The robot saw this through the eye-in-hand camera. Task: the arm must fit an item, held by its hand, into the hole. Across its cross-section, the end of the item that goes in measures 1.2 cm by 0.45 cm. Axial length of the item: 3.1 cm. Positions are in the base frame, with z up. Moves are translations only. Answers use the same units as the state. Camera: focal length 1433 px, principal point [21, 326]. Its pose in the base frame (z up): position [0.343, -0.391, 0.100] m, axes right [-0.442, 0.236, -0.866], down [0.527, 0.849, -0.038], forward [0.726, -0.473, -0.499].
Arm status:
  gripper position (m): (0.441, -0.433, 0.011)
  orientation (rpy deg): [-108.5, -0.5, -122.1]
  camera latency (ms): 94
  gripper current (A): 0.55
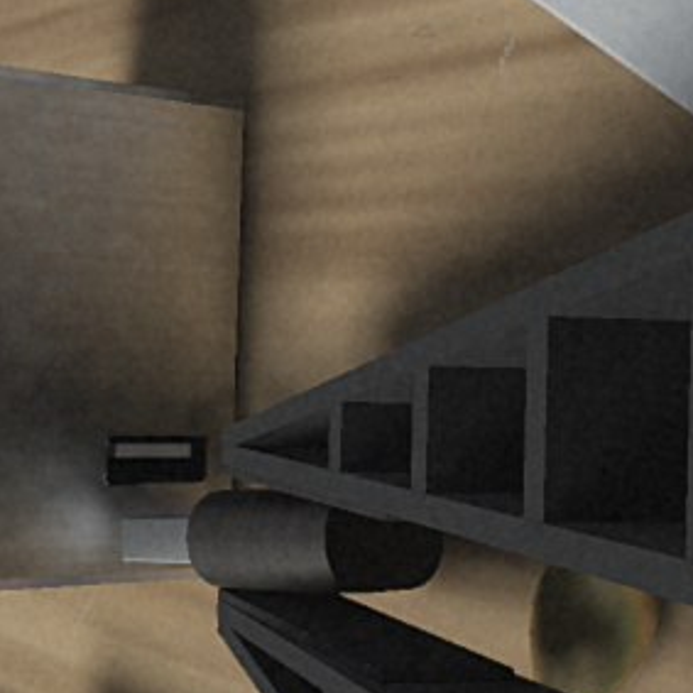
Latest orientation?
[-108.5, -0.5, -122.1]
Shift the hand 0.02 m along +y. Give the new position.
(0.441, -0.413, 0.011)
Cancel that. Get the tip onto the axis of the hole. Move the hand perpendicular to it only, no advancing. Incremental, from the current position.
(-0.004, -0.007, 0.000)
